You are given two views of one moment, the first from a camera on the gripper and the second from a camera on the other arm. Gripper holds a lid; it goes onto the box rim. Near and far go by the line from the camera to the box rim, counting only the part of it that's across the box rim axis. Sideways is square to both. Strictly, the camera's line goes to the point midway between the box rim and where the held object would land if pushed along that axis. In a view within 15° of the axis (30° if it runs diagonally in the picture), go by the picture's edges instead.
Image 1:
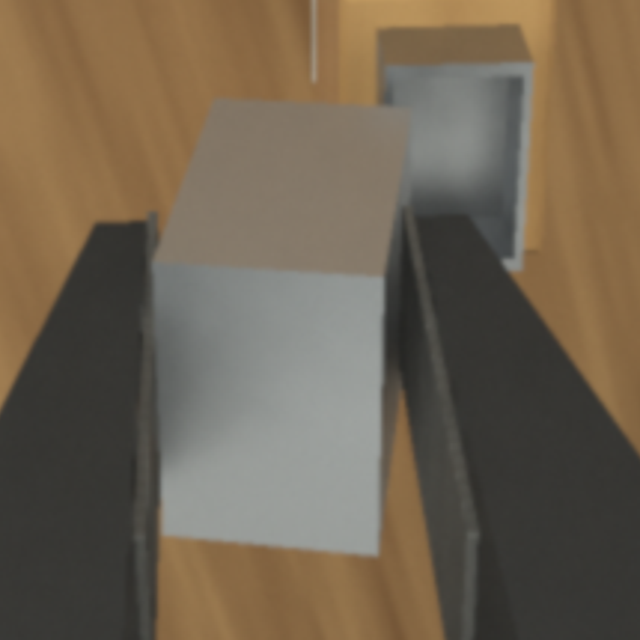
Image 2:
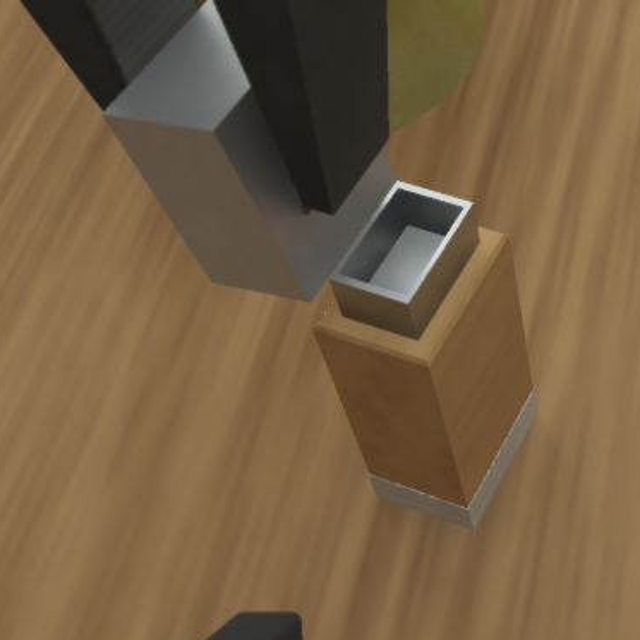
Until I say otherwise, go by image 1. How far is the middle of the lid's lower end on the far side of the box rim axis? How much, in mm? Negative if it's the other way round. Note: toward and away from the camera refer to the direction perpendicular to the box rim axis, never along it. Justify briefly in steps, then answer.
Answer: Image 1: leading end at [312, 228], box rim at [455, 171]
Image 2: leading end at [307, 231], box rim at [402, 239]
Let g be the gap along the axis, d the offset away from image 1's camera, and s the offset to the right in image 1
s ≈ -12.6 mm
In image 1 it looks 1.9 mm out along the axis: 0.47 g + 0.88 d + 0.07 s = 1.9
In image 2 it looks 3.9 mm out along the axis: 0.7 g - 0.63 d - 0.35 s = 3.9
Solving: g = 1.4 mm, d = 2.4 mm
Answer: 2.4
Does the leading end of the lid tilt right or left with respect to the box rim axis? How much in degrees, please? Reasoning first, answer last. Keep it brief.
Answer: Leading end at [312, 228]
20 mm back along its center line: [282, 354]
If it were straight, that would be at [326, 356]
The difference has a component of 43.1 px left
At about 13.23 px/mm, that's 43.1 / 13.23 = 3.3 mm
Its tail end leans asin(3.3 / 20) = 9° that way, so its leading end points right
Answer: 9 degrees right
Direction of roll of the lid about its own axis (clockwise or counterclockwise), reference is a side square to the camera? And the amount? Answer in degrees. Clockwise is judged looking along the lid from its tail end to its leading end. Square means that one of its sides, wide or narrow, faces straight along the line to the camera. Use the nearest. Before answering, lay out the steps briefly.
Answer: Across its leading end, its midline runs from [217, 223] to [409, 234]
Square to the camera, that would run from [219, 206] to [406, 251]
So it's rolled about 12° counterclockwise
Answer: 12 degrees counterclockwise
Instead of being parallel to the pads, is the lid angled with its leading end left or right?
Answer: right
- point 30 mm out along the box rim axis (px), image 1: [505, 365]
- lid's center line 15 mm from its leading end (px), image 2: [260, 144]
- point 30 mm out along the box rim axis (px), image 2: [354, 61]
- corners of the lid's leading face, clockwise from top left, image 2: [303, 165], [398, 181], [311, 304], [212, 283]
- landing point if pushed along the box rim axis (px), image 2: [310, 239]
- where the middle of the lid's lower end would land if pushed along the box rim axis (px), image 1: [311, 220]
